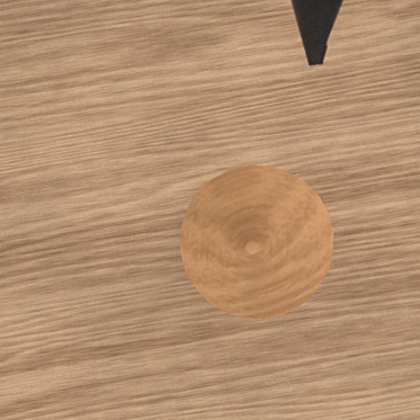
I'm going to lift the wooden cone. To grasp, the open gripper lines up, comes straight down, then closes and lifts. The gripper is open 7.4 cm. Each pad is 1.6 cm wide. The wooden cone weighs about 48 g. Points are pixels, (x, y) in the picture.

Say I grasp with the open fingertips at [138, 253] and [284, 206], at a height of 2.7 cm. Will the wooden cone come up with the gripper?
No
